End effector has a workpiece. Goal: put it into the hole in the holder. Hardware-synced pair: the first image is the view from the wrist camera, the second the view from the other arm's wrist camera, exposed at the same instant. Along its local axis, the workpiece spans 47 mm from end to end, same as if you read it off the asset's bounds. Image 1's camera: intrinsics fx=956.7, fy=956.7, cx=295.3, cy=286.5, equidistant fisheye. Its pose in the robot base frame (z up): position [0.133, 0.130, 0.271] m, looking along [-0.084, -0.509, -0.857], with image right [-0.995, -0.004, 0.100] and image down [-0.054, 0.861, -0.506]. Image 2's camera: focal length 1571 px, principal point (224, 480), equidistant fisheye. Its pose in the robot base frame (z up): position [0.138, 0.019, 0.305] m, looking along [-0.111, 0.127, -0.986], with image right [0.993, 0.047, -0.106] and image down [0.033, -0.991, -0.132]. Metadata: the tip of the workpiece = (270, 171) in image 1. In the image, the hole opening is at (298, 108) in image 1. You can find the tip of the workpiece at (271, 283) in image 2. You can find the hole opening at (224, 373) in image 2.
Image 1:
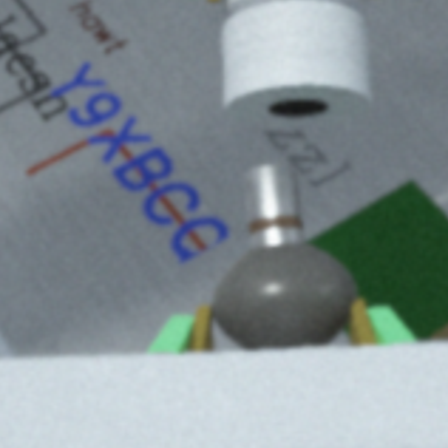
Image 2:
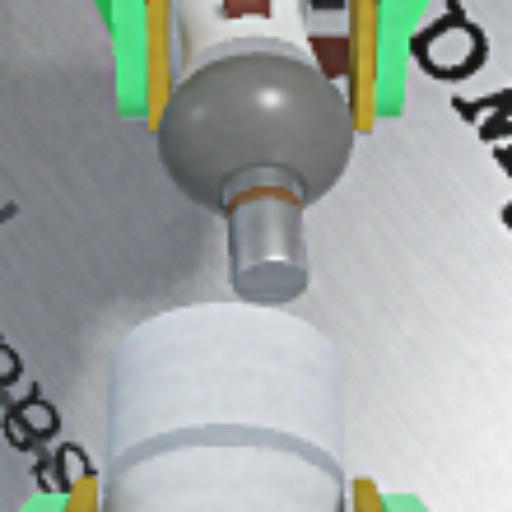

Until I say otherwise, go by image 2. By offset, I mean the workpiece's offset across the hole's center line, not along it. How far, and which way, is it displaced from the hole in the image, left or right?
4.1 mm right
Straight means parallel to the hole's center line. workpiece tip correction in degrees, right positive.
-4
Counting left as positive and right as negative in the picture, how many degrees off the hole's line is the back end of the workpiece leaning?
4°
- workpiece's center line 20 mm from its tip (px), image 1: (286, 322)
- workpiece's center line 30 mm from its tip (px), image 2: (245, 44)
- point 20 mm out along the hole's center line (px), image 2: (224, 196)
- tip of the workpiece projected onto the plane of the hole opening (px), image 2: (273, 366)
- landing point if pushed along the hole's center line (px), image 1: (267, 106)
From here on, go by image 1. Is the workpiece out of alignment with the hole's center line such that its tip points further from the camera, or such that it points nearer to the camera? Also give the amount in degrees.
further, 1 degree
